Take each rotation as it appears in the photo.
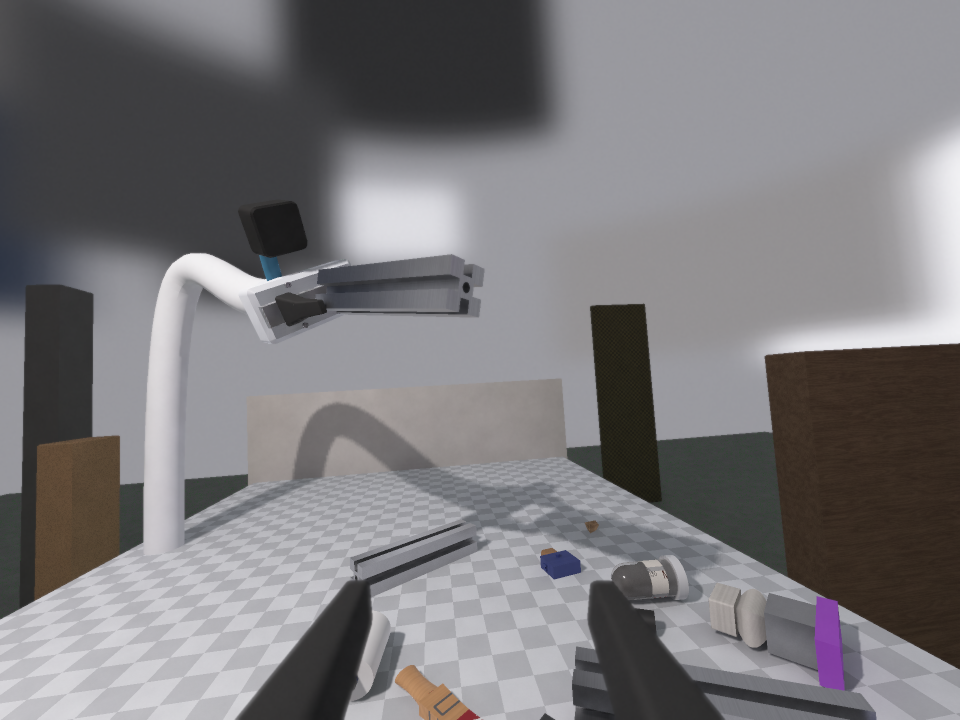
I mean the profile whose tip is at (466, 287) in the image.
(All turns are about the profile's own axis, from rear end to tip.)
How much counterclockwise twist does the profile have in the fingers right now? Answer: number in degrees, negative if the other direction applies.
-31

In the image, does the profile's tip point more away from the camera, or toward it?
toward

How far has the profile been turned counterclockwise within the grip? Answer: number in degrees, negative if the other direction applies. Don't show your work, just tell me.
-31
